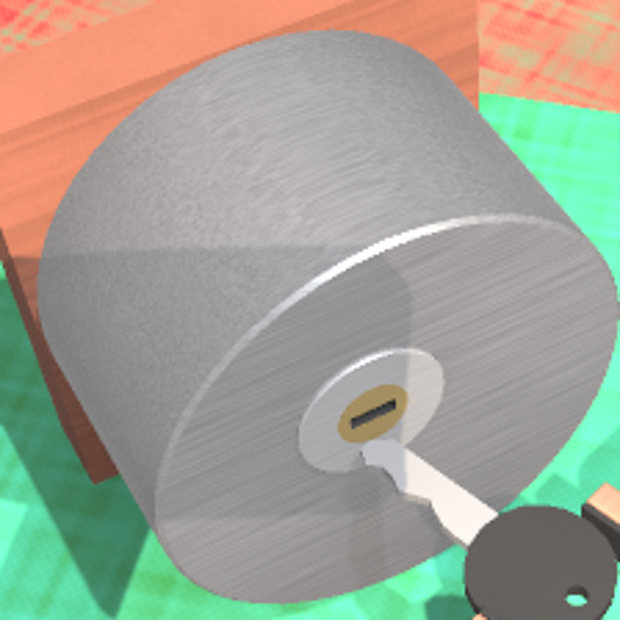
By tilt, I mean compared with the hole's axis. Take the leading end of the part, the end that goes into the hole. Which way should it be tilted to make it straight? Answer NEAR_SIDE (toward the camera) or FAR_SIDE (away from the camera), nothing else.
FAR_SIDE
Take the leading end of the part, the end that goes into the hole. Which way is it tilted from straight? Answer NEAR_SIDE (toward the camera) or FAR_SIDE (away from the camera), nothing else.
NEAR_SIDE
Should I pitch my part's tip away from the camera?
Yes.
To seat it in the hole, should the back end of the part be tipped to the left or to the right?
left
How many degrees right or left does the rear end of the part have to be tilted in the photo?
18° left.
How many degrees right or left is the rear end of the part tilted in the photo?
18° right.
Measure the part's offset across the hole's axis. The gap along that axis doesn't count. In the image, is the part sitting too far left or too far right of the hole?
Left
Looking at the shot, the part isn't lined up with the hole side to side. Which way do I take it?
Right
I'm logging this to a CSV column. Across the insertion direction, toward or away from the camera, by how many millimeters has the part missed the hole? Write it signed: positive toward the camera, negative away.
-5
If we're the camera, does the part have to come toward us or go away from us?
toward us
